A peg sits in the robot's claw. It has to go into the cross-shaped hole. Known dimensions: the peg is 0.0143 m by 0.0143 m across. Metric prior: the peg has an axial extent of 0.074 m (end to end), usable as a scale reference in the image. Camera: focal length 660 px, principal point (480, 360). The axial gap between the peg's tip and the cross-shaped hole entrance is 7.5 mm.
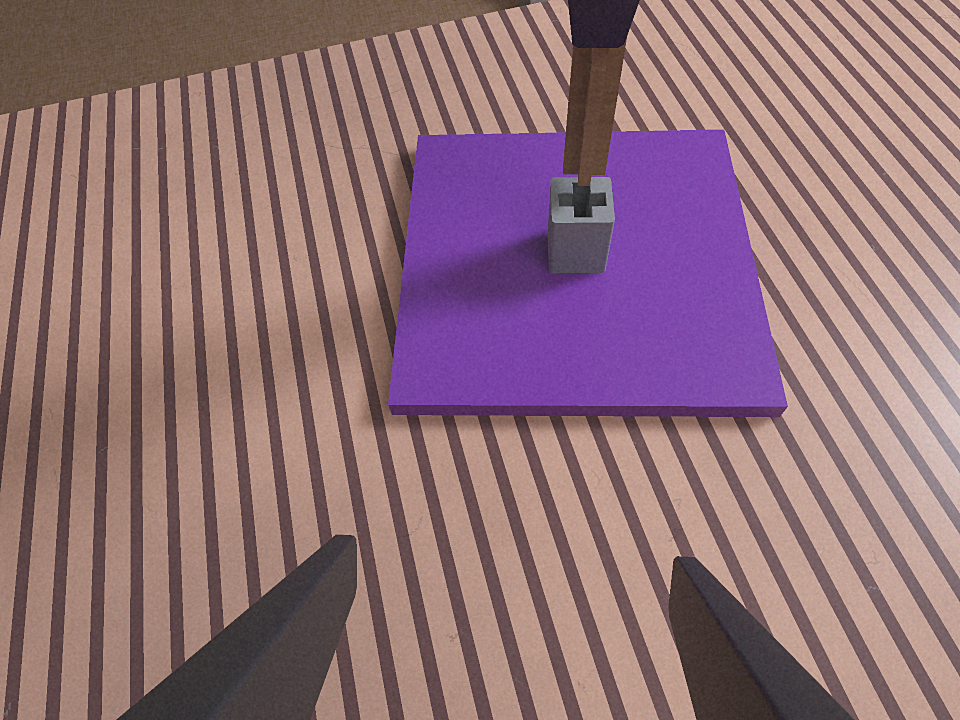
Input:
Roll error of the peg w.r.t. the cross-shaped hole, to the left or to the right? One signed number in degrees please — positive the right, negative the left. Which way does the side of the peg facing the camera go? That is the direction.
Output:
-2

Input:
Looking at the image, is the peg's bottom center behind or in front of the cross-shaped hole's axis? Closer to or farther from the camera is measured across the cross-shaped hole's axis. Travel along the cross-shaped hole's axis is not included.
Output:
behind

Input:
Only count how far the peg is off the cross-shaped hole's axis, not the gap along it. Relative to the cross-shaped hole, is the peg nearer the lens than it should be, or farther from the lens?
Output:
Farther

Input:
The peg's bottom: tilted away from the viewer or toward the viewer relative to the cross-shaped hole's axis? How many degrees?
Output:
0°

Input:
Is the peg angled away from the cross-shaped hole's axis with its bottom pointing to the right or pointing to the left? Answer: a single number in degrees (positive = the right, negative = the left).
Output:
0
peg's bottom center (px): (583, 170)
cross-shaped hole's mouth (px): (582, 199)
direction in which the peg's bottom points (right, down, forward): [0.05, 0.50, 0.87]
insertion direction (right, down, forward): [0.05, 0.51, 0.86]
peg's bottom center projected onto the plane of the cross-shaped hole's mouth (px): (582, 186)
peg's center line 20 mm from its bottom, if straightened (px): (589, 122)
